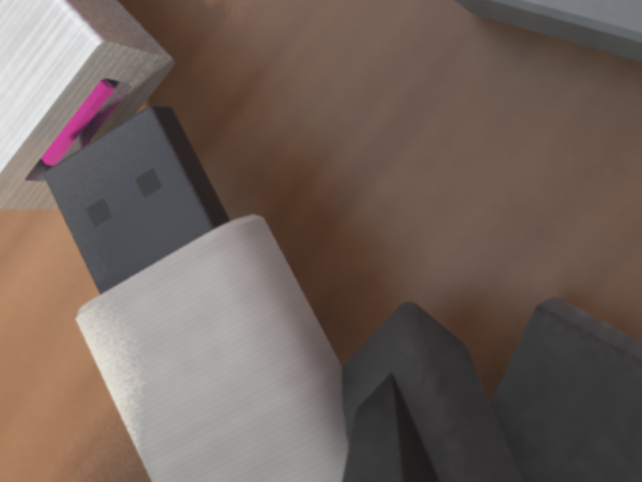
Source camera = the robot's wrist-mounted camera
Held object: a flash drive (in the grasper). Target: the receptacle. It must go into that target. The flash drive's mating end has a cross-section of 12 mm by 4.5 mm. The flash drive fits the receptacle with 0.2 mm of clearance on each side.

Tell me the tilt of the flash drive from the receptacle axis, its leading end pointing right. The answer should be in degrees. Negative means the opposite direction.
13.6
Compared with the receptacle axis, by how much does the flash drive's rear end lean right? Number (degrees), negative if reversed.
-13.6
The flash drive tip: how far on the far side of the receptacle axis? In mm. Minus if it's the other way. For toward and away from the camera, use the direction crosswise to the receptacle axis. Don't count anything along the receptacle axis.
-2.7
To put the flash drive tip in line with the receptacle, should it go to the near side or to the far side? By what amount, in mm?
Far side, 2.7 mm
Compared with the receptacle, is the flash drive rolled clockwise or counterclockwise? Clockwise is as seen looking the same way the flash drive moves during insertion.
Clockwise
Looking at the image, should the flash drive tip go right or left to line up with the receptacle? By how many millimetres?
Left, 1.5 mm
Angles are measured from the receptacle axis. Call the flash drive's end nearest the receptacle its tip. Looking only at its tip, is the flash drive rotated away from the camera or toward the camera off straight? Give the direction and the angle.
Toward the camera, 15.9°
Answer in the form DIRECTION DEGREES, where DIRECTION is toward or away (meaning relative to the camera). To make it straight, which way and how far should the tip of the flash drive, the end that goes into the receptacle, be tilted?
away 15.9
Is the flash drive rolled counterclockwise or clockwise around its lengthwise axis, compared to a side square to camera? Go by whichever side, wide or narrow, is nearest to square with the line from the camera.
Counterclockwise
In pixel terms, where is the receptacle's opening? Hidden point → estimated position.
x=79, y=131
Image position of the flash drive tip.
x=106, y=138
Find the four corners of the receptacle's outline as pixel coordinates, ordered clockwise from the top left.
x=102, y=77, x=134, y=84, x=57, y=182, x=23, y=180
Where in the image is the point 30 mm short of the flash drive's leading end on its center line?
x=266, y=460
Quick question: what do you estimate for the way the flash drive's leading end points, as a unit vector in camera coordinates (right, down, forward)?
[-0.47, -0.86, 0.20]
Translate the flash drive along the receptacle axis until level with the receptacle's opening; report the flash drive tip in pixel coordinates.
x=82, y=109
